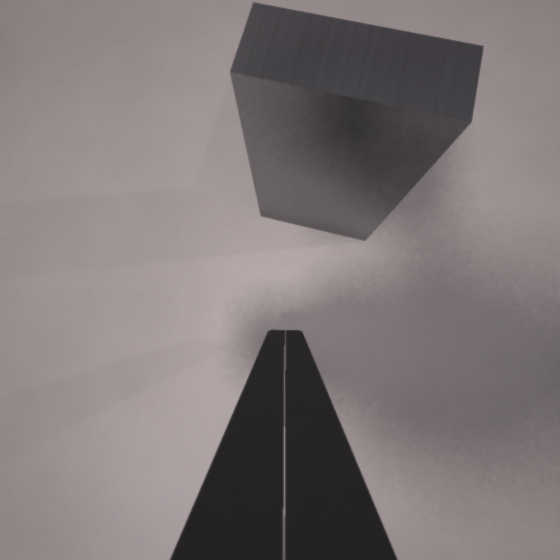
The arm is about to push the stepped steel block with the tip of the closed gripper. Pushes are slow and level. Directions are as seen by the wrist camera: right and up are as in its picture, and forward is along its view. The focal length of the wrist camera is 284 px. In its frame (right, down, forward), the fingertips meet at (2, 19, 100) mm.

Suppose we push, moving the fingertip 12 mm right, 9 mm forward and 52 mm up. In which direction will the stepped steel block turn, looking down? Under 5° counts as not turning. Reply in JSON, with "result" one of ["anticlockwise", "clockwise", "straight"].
{"result": "straight"}
